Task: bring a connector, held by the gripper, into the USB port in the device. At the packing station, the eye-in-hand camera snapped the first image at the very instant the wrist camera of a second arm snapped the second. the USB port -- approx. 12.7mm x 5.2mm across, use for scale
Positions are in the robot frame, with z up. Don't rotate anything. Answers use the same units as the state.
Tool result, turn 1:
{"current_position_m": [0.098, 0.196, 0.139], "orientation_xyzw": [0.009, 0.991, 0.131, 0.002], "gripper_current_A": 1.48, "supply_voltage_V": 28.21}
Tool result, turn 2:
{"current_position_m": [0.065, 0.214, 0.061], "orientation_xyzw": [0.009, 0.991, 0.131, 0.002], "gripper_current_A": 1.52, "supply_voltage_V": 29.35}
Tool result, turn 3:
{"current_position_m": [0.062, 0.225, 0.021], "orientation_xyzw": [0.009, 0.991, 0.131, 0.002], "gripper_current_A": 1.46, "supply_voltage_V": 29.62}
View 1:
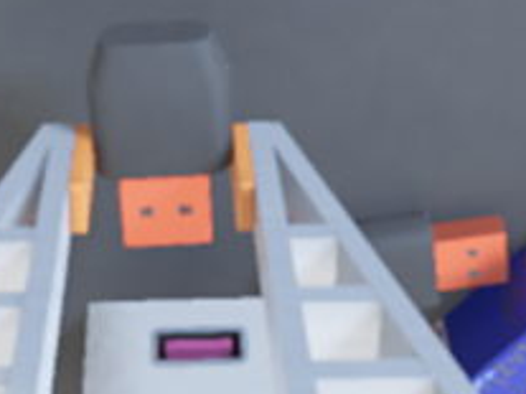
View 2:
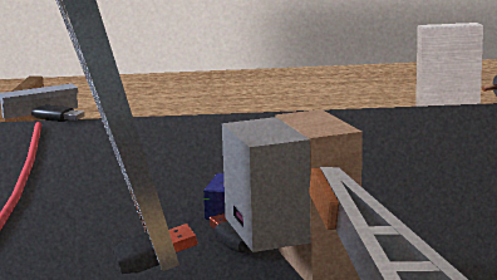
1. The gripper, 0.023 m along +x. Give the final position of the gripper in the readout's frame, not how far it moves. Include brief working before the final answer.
Now at [0.062, 0.225, 0.021]
Move by [0.023, 0.000, 0.000]
x: 0.062 + 0.023 = 0.085
y: 0.225 + 0.000 = 0.225
z: 0.021 + 0.000 = 0.021
Answer: [0.085, 0.225, 0.021]
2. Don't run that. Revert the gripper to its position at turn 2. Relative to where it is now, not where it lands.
[0.003, -0.011, 0.040]
